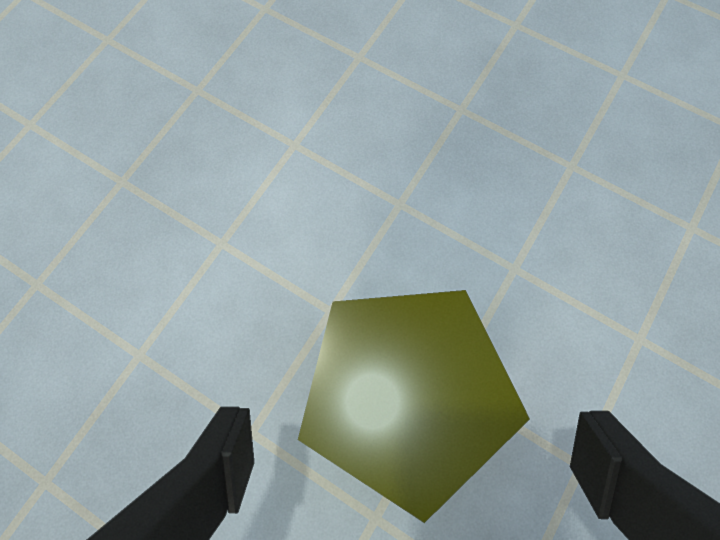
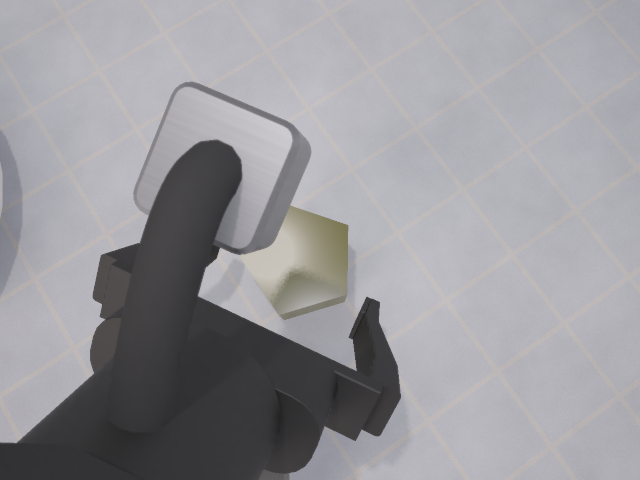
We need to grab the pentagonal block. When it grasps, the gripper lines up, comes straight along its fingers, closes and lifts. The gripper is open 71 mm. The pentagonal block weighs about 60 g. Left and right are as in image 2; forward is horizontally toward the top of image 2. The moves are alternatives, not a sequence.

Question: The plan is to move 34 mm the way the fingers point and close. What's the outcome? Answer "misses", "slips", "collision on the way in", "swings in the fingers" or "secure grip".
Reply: secure grip

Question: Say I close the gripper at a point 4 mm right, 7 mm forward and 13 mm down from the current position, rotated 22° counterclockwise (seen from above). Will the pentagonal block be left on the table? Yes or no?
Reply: No

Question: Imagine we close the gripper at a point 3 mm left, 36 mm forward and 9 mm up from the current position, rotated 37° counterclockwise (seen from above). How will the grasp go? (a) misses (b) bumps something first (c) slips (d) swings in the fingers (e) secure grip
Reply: a

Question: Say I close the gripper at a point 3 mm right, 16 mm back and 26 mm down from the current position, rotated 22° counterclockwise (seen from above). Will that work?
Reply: No

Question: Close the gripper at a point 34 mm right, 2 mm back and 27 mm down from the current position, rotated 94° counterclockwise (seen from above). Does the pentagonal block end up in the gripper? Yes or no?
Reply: No

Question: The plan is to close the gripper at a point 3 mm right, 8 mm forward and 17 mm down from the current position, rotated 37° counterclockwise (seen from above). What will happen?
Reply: It's held firmly, and lifts cleanly.

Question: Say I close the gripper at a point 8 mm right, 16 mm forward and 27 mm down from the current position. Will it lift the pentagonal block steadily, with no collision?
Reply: Yes

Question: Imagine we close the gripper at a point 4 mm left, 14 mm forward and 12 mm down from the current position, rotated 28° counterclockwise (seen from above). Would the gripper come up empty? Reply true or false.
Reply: false

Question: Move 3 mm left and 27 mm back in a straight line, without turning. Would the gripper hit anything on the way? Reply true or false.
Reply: false

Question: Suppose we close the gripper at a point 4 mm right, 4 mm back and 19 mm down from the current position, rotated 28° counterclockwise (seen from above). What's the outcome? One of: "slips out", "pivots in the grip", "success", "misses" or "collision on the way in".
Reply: success
